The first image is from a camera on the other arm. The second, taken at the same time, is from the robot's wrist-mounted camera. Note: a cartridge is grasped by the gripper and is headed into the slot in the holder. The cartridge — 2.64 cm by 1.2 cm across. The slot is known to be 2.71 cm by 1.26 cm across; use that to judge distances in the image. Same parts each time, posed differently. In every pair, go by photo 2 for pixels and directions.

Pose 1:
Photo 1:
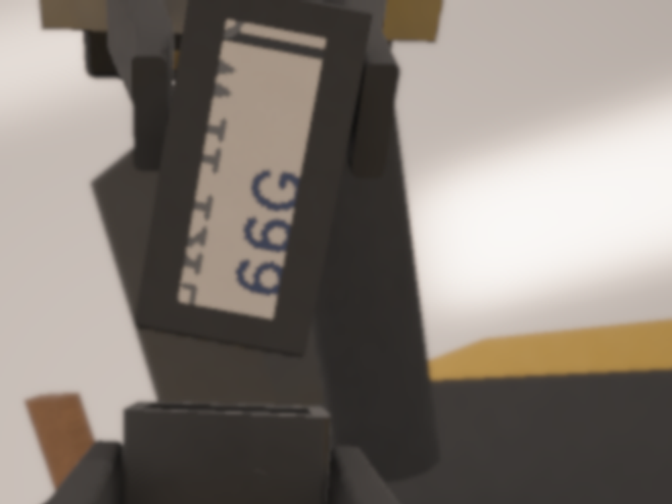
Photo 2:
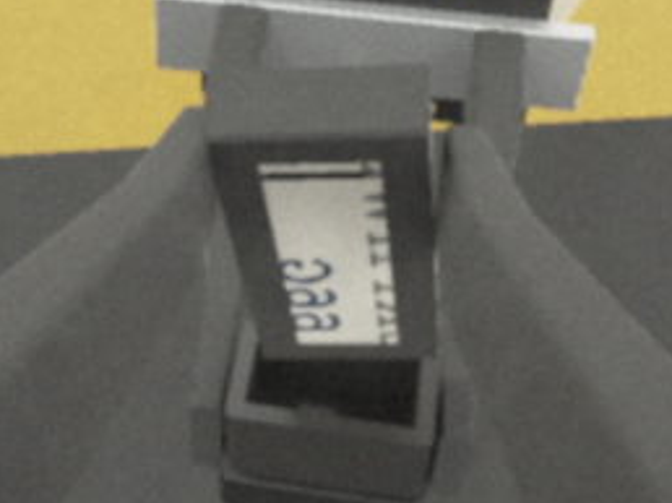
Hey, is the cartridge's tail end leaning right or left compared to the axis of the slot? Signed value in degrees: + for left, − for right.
9
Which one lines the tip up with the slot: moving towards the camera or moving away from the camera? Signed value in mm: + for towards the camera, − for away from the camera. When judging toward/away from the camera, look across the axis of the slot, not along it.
3.5
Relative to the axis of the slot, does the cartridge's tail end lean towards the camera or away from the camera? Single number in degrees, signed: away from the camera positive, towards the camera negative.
-1
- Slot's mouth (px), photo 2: (334, 380)
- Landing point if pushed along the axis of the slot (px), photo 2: (348, 362)

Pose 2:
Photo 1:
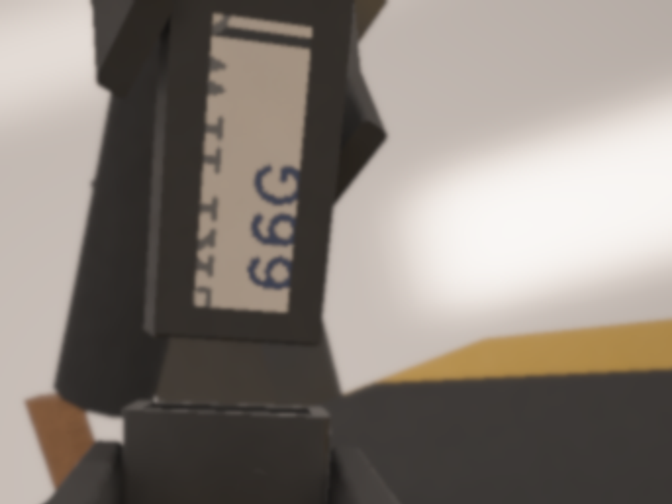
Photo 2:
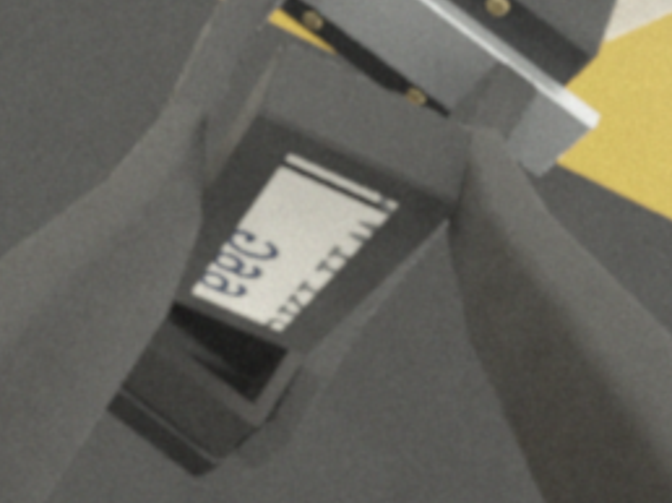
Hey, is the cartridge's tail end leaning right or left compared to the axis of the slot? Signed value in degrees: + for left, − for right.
1
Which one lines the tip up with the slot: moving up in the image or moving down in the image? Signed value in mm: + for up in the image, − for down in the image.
-1.8
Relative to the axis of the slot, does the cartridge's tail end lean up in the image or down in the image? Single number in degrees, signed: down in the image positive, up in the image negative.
-3
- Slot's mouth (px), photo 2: (207, 324)
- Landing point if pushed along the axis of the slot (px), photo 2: (214, 315)
